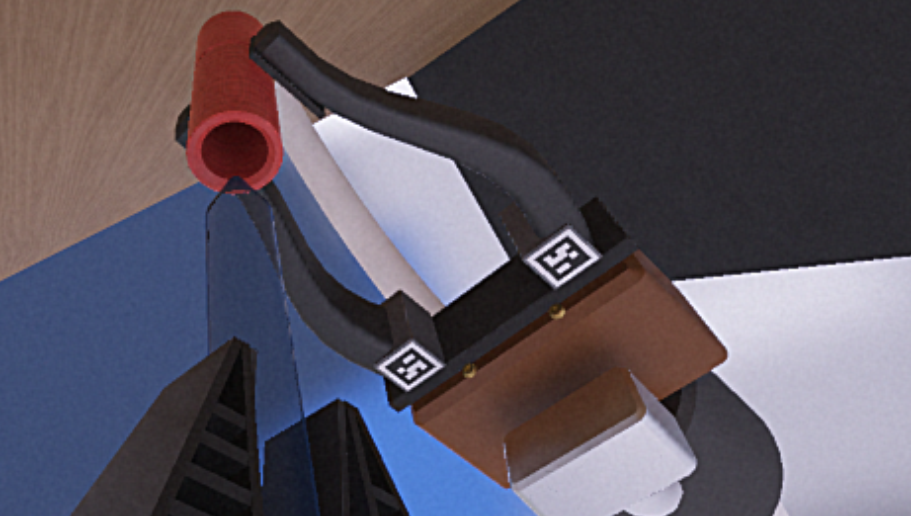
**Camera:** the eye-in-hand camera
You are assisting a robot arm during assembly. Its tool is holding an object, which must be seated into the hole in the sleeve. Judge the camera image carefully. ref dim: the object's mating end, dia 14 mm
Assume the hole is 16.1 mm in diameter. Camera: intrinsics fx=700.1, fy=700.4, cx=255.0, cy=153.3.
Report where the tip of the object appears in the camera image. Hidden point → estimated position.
[235, 182]
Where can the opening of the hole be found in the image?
[234, 154]
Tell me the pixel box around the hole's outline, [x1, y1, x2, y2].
[200, 124, 268, 183]
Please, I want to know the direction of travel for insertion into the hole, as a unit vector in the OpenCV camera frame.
[-0.03, -0.51, 0.86]
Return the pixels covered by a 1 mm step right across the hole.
4.3
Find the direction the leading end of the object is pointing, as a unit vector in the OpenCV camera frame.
[-0.07, -0.54, 0.84]
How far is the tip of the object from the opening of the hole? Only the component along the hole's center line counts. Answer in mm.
11.7 mm
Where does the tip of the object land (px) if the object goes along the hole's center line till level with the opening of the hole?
[235, 155]
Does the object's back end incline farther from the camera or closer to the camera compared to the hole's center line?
Farther
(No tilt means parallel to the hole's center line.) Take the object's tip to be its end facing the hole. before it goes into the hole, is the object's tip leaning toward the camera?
yes
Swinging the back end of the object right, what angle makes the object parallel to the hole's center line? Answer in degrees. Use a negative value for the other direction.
-2
